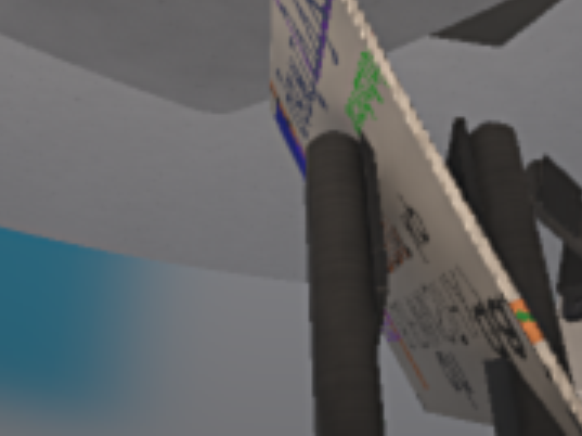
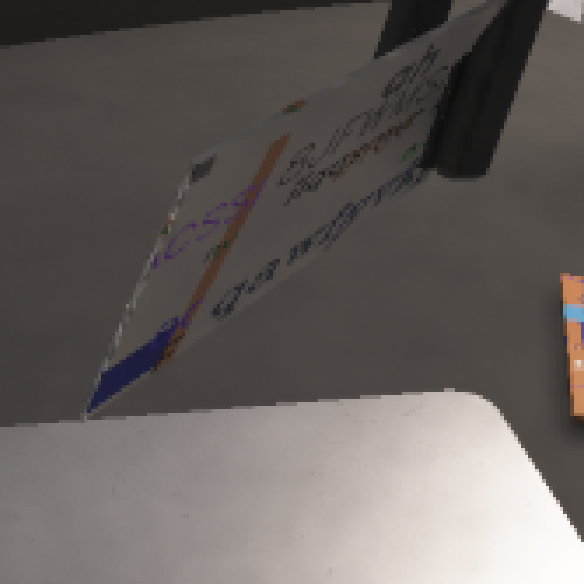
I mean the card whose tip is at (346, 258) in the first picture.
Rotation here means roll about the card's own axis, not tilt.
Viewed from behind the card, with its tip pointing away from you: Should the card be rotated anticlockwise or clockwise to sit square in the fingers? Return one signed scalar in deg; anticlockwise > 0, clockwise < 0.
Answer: -23
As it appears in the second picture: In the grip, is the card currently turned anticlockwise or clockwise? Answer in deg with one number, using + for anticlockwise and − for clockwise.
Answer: -23
